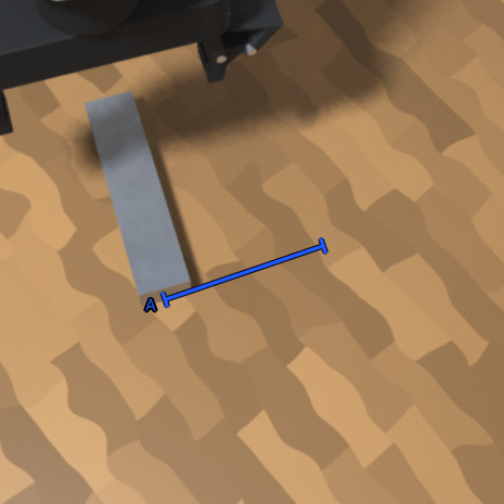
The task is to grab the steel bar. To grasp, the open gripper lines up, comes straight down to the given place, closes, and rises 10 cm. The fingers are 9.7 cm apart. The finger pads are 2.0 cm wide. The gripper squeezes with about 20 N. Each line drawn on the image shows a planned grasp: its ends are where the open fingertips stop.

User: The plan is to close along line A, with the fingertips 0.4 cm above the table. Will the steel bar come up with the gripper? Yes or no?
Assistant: No
